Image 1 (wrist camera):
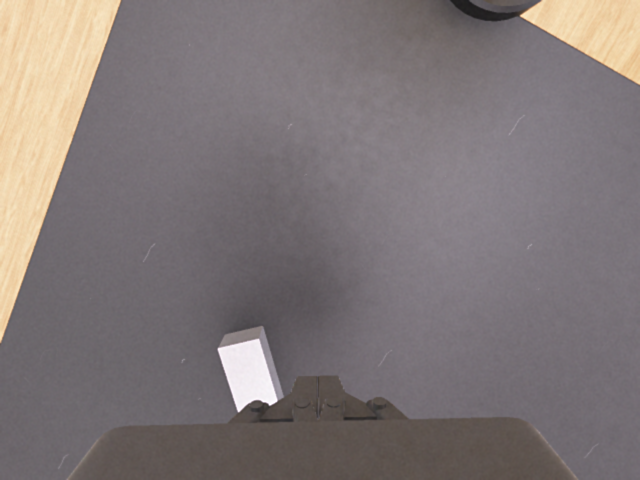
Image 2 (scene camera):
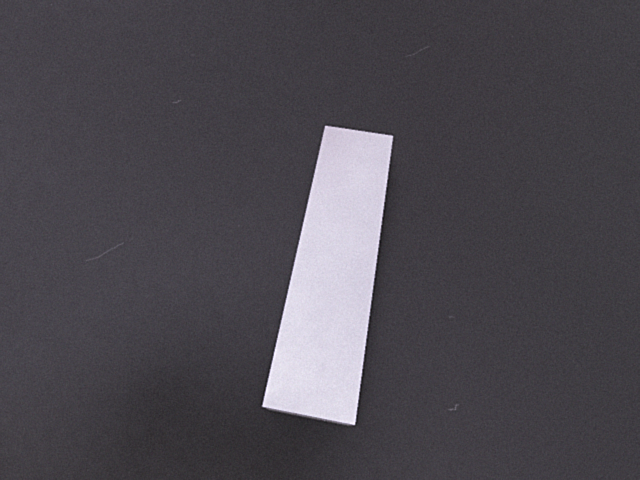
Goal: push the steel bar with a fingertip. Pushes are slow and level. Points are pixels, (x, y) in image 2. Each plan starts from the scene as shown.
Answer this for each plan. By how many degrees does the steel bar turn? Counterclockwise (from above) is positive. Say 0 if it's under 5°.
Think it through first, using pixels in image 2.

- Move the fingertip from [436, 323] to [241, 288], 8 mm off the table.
Center of mass: [336, 261]
Looking along the push, its line passes 18 mm left of the center of mass.
Pushing on the left turns it clockwise.
Answer: -59

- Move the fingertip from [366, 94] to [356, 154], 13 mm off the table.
Center of mass: [336, 261]
The line of the push goes through the center of mass.
That leaves almost no lever to turn it.
Answer: 0

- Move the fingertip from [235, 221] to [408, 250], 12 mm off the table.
Center of mass: [336, 261]
Looking along the push, its line passes 11 mm left of the center of mass.
Pushing on the left turns it clockwise.
Answer: -46

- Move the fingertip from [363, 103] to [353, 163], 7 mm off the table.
Center of mass: [336, 261]
The line of the push goes through the center of mass.
That leaves almost no lever to turn it.
Answer: 0

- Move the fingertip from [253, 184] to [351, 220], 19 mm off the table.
Center of mass: [336, 261]
Looking along the push, its line passes 18 mm left of the center of mass.
Pushing on the left turns it clockwise.
Answer: -26
